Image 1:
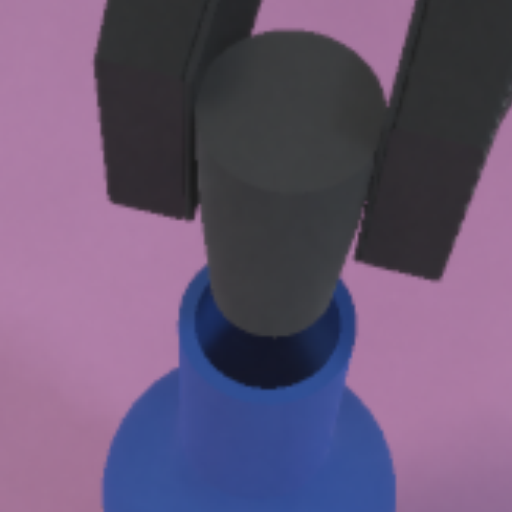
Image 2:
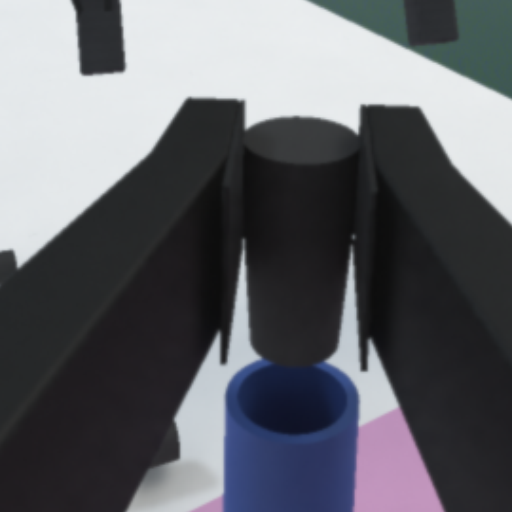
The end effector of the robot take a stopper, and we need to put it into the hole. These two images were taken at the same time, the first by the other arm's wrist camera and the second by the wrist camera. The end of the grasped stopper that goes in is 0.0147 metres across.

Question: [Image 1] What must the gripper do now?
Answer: It's lined up and straight, so slide it straight in.
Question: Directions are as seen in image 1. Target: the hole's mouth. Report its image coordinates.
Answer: (267, 321)
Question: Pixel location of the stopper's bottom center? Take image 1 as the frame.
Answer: (272, 280)
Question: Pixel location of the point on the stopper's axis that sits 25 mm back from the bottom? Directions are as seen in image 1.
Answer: (287, 142)
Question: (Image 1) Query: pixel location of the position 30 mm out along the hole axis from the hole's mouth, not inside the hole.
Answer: (284, 171)
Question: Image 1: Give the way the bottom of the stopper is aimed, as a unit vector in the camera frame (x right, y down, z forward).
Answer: [0.00, 0.35, 0.94]
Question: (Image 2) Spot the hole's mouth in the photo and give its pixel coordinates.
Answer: (292, 396)
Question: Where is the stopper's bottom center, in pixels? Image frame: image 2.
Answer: (294, 339)
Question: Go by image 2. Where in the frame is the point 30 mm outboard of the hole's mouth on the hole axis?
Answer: (299, 202)
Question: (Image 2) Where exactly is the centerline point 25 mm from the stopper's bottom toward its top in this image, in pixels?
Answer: (300, 173)
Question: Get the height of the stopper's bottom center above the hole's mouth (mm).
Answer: 9 mm
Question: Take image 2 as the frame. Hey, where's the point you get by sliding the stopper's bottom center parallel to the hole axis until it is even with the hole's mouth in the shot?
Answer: (292, 397)
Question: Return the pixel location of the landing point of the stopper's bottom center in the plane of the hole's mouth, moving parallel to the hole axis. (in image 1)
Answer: (267, 321)
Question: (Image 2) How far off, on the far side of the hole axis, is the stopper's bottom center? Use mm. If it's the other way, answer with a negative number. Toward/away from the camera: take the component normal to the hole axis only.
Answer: 0
